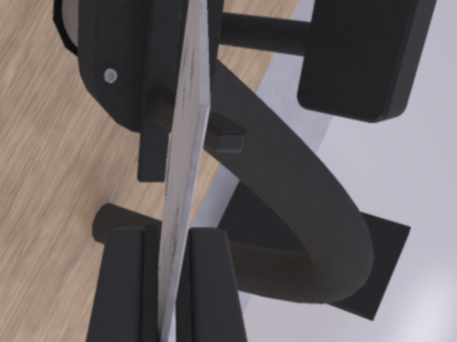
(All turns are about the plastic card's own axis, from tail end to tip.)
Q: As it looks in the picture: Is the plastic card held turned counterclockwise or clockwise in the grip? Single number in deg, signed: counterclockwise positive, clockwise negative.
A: -7
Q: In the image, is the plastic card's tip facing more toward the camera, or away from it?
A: away
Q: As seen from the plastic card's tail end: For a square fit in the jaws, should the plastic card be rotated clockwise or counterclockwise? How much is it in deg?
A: counterclockwise, 7 degrees
